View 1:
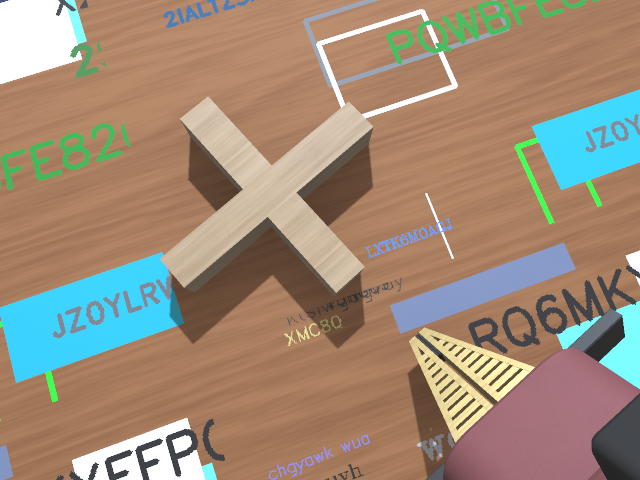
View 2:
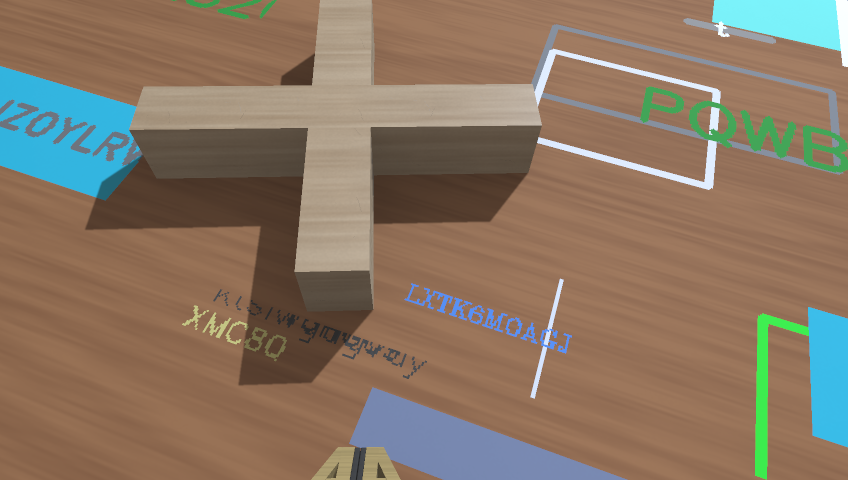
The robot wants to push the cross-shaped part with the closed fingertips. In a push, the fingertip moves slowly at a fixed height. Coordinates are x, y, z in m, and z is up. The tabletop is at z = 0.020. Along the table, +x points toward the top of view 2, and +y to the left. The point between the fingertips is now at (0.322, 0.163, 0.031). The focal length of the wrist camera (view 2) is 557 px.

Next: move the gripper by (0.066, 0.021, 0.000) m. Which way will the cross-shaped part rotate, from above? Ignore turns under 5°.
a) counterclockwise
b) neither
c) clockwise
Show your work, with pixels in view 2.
The push goes from (360, 461) to (304, 224).
In view 2, it goes mostly up.
The center of mass is at (343, 131).
The push's line passes left of the center of mass.
Pushing up, left of the center of mass, turns it clockwise.
Answer: c
